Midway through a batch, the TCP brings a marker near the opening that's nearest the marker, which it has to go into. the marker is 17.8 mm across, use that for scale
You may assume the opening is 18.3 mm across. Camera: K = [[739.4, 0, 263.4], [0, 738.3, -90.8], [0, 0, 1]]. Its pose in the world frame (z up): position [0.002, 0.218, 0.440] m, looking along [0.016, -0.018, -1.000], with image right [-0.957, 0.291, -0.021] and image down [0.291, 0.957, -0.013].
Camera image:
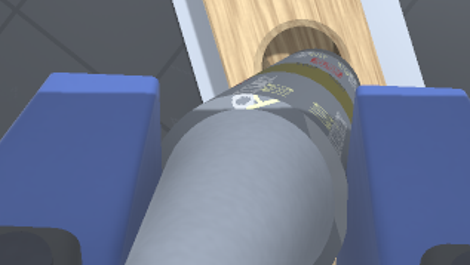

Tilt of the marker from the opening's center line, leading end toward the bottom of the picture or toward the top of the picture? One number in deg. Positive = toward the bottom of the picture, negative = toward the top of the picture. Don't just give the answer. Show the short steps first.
Leading end at [315, 95]
50 mm back along its center line: [284, 141]
If it were straight, that would be at [335, 192]
The difference has a component of 48.7 px toward the top of the picture
At about 8.14 px/mm, that's 48.7 / 8.14 = 6.0 mm
Its rear end leans asin(6.0 / 50) = 7° that way, so its leading end points toward the bottom of the picture
Answer: 7
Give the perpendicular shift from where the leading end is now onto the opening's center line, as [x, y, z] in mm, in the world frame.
[1.6, -0.5, 0.0]
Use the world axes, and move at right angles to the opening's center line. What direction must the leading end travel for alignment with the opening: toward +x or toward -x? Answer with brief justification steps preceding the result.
Move to the right ≈ -1.7 mm, along [-0.96, 0.29, 0.00]
Move toward the bottom of the picture ≈ 0.0 mm, along [0.29, 0.96, 0.00]
x: -1.7 × -0.96 + 0.0 × 0.29 = 1.6 mm
Answer: +x
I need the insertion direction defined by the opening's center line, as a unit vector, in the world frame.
[0.00, 0.00, -1.00]
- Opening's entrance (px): [302, 67]
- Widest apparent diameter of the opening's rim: 81 px
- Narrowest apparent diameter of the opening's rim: 80 px
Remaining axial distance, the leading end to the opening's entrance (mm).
Hard to tell when looking along the axis: probably 22 to 40 mm. A side view would settle it.
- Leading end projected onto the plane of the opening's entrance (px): [309, 68]
